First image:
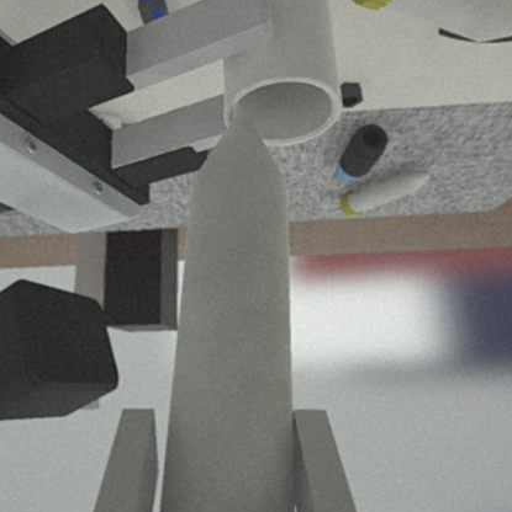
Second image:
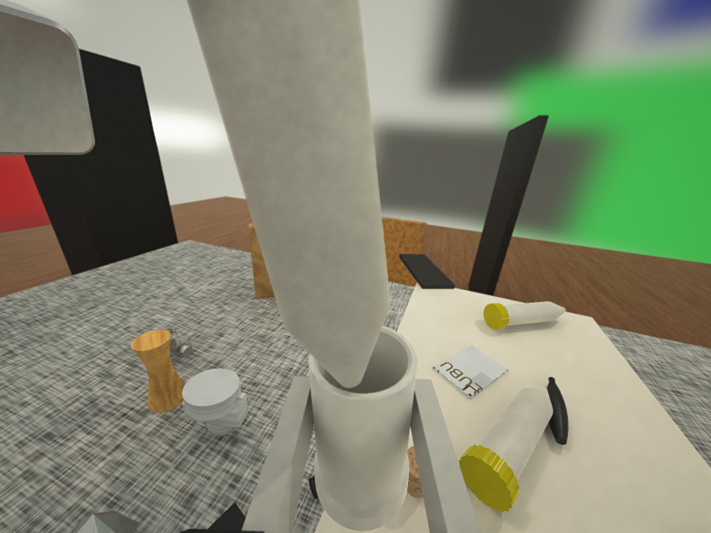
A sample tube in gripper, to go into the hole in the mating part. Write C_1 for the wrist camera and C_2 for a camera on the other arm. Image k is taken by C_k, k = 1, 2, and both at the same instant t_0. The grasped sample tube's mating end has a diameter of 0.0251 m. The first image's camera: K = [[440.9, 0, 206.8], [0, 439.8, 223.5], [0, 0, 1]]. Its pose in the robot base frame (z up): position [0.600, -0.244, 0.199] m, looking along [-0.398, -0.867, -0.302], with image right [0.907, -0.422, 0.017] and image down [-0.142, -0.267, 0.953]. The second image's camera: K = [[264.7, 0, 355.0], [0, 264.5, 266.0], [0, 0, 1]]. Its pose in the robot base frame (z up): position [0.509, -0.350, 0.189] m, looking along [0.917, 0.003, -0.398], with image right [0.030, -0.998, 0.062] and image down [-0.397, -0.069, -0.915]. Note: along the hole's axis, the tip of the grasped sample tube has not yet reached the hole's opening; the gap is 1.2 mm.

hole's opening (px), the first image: [282, 116]
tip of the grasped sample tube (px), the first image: [241, 123]
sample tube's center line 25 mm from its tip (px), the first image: [239, 197]
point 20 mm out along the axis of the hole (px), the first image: [286, 179]
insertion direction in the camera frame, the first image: [0.00, -0.93, 0.36]
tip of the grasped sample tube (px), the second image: [350, 378]
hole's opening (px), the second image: [362, 353]
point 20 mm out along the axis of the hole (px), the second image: [362, 296]
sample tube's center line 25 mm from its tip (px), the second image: [334, 297]
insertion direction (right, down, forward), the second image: [0.00, 0.92, 0.39]
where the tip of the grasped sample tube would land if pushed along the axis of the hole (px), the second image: [350, 381]
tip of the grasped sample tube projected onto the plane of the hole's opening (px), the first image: [241, 119]
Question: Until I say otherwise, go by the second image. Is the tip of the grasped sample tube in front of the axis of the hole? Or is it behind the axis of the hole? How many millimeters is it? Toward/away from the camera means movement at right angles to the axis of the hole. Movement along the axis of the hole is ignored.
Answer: 11.0 mm in front
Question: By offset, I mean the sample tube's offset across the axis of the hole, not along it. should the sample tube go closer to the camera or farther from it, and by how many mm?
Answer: farther from the camera, 11.0 mm
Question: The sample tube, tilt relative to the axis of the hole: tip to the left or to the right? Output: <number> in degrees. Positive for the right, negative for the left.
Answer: +8
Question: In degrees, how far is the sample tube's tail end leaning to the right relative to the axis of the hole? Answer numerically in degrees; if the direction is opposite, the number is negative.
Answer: -8
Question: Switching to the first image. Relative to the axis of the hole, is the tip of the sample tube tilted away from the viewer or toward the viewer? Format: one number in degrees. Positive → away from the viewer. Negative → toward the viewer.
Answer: +7
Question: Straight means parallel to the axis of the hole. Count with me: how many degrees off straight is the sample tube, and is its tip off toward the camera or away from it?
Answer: 7 degrees, away from the camera.
